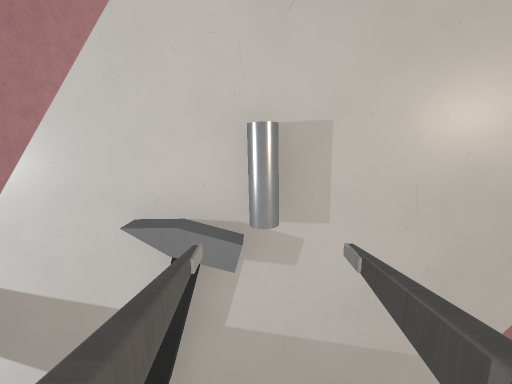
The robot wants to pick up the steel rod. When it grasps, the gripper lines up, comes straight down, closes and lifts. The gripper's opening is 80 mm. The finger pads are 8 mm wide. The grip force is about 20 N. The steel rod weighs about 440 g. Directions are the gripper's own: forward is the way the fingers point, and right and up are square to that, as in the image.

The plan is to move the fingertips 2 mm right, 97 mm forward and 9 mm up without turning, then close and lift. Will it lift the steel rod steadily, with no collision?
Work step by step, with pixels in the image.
Open fingertips: [225, 199] and [309, 198]
Their height above the table: 9 mm
Way in: clear.
The fingers overlap it by 19 mm from their tips.
Width at the pads: 28 mm
Once gripped, the pads press on it head-on.
Weight: about 440 g
Center of mass: [263, 175], 23 mm horizontally from the middle of where it's gripped
The pads can hold that.
Answer: Yes

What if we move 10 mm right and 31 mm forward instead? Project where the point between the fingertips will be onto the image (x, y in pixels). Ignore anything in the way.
[283, 230]

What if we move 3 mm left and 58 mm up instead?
[267, 146]
